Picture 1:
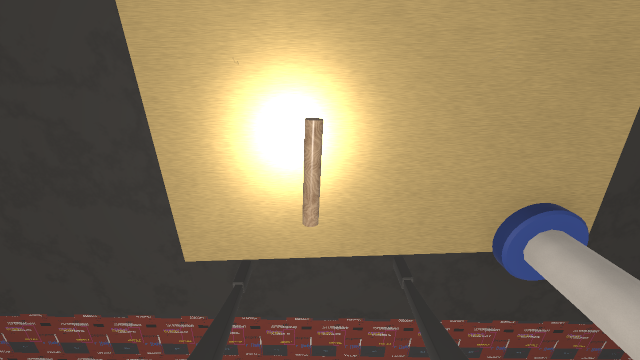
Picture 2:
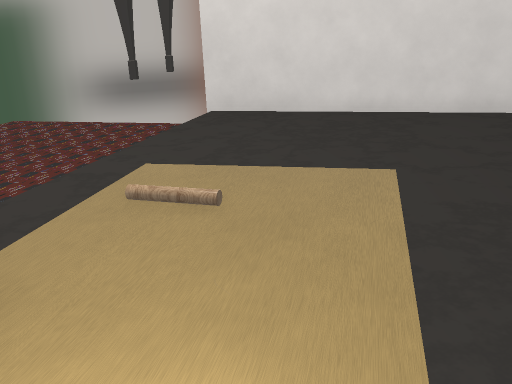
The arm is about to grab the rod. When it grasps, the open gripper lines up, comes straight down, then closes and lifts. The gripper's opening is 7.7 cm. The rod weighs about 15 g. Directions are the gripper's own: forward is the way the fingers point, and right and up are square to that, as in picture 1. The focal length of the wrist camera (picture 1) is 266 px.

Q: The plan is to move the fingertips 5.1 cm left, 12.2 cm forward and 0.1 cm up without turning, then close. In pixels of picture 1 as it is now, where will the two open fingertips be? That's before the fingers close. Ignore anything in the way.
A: (228, 182) and (307, 180)

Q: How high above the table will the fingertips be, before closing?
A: 1.4 cm

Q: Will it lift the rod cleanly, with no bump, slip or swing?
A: No

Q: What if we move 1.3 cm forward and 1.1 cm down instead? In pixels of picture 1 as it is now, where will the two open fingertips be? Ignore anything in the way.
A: (258, 266) and (386, 263)

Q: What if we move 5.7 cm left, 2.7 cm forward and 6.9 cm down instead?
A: (194, 319) and (299, 316)

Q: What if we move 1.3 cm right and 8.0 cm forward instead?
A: (290, 200) and (383, 197)

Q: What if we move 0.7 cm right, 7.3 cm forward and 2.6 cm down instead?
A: (283, 232) and (375, 229)

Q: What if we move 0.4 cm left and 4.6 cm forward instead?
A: (261, 221) and (370, 218)

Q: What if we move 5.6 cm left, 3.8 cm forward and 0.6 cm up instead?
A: (180, 222) and (294, 219)

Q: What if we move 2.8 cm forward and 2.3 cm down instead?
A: (265, 264) and (379, 261)

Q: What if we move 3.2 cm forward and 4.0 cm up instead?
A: (256, 175) and (384, 171)
